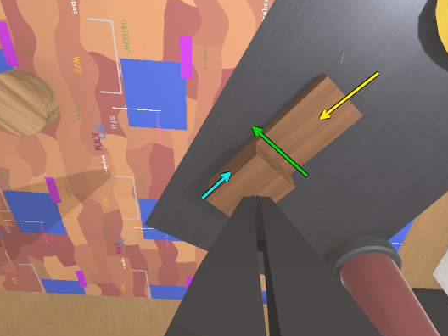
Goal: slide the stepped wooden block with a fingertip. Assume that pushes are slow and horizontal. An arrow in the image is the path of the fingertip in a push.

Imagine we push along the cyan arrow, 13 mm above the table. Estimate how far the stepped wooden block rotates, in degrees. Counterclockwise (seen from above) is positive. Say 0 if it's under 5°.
-8
